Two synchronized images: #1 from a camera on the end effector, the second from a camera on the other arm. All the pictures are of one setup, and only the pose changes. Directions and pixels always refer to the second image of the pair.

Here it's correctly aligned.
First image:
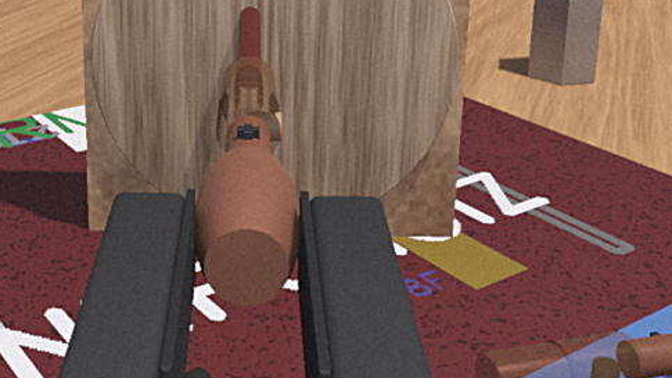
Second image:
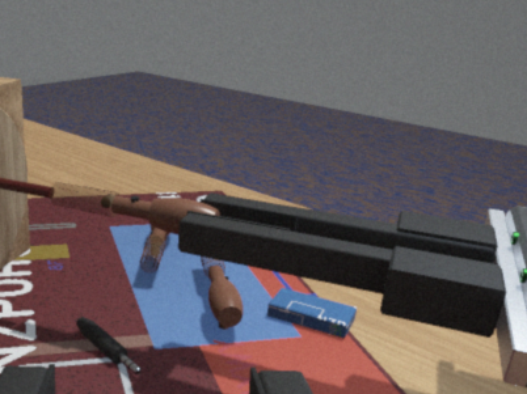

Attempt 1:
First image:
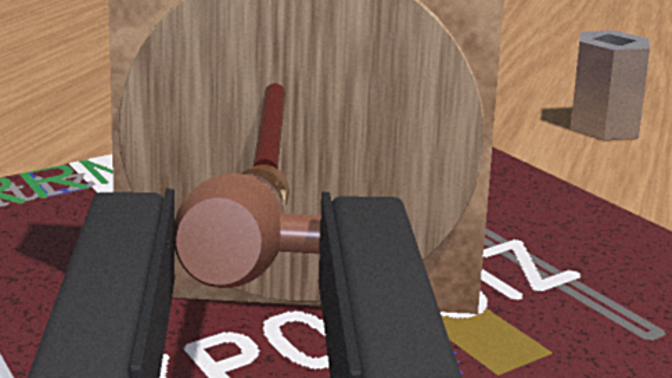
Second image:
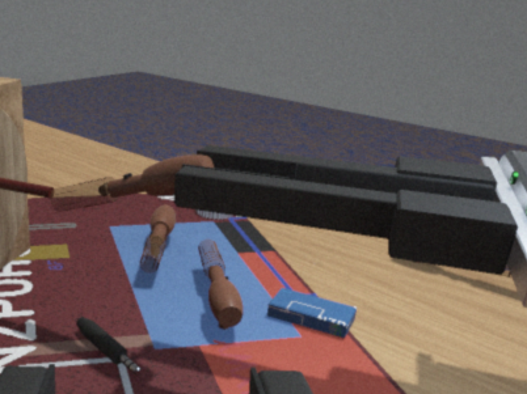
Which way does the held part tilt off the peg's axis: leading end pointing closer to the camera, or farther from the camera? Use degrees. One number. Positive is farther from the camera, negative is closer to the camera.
10
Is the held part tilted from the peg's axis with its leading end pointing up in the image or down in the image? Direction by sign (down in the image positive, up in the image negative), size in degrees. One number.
18
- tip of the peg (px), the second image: (51, 192)

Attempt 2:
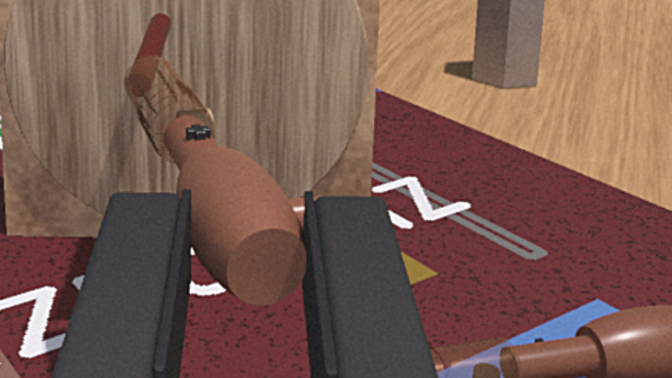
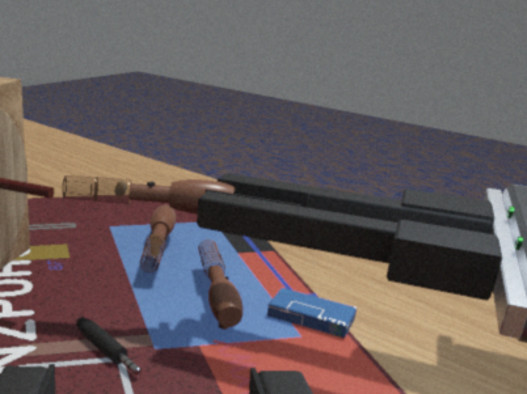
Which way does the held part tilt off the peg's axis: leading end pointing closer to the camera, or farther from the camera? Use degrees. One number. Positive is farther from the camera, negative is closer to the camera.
-17
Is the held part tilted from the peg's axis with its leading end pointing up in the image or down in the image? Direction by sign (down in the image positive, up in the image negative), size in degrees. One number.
6
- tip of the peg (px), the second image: (51, 192)

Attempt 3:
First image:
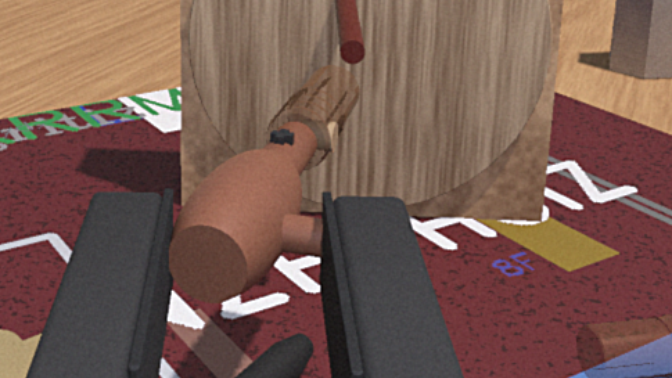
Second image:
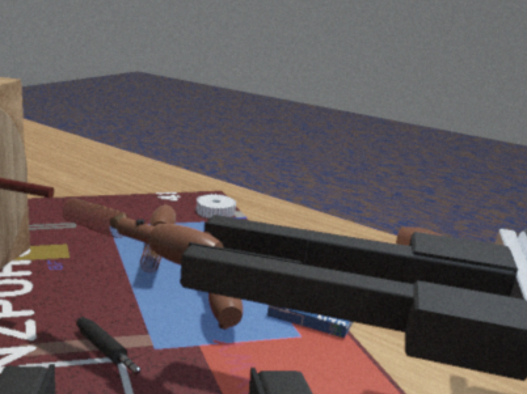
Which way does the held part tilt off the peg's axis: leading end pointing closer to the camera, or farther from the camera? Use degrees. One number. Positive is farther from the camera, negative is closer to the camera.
13
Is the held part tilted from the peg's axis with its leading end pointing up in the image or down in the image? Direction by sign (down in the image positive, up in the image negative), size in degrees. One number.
-5
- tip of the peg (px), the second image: (51, 192)
